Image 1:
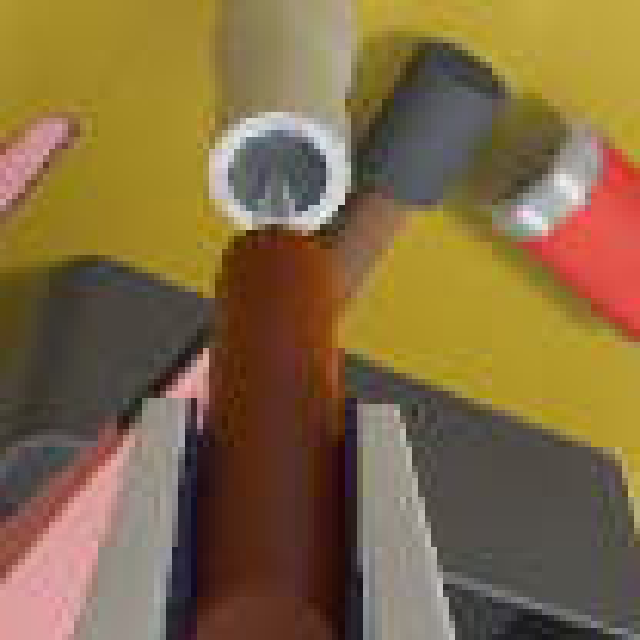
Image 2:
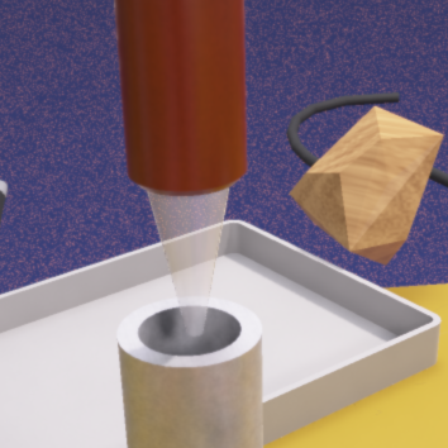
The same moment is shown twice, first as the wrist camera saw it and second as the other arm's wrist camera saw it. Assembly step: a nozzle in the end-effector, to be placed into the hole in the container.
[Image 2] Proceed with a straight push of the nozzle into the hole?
Yes. It's lined up and straight, so slide it straight in.
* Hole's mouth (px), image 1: [279, 176]
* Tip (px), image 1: [278, 184]
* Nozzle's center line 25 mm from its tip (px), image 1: [275, 284]
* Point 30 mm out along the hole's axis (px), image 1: [275, 297]
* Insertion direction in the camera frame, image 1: [0.01, -0.47, 0.88]
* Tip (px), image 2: [195, 332]
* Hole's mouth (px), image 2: [189, 329]
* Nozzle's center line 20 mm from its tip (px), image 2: [188, 192]
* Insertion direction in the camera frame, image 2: [0.04, 0.86, 0.51]
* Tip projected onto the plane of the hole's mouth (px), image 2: [195, 333]
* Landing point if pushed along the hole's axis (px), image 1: [278, 184]
